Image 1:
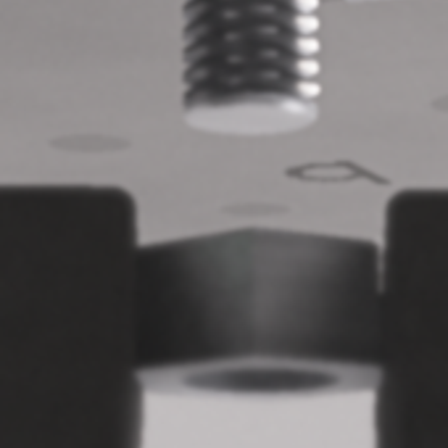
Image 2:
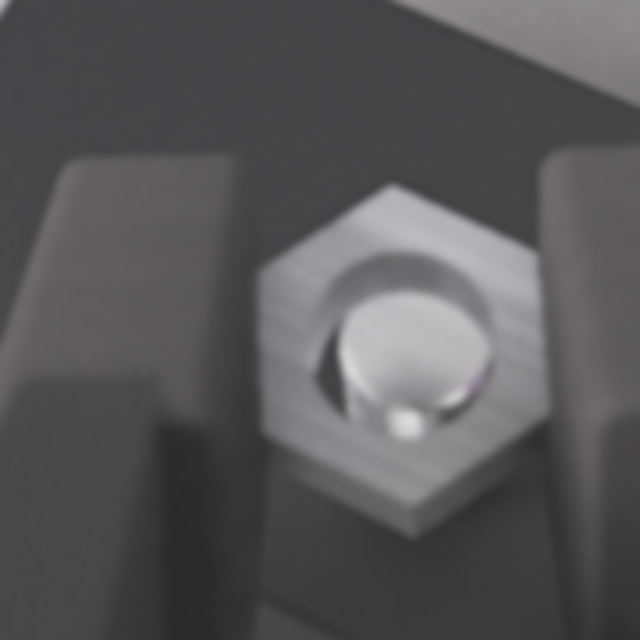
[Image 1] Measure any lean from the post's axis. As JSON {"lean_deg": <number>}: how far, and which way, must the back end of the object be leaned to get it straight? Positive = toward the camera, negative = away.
{"lean_deg": -4}
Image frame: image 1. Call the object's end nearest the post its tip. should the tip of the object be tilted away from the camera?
no
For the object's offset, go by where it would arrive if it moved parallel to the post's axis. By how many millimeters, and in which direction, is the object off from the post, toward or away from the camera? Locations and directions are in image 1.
5 mm toward the camera
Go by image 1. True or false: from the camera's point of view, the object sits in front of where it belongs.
True
